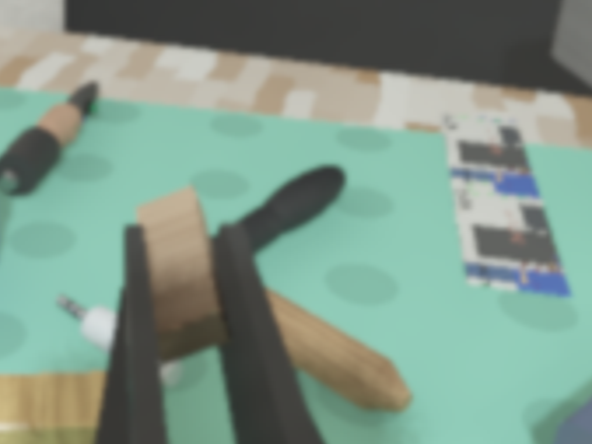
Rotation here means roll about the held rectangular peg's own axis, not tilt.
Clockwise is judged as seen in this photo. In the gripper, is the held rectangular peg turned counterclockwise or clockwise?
Counterclockwise

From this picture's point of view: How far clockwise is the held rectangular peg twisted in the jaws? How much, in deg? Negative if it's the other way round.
-24

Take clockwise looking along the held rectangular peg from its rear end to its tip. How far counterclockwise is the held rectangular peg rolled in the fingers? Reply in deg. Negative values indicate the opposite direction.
24

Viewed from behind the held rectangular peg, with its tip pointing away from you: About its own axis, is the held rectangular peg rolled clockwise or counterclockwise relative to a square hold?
Counterclockwise
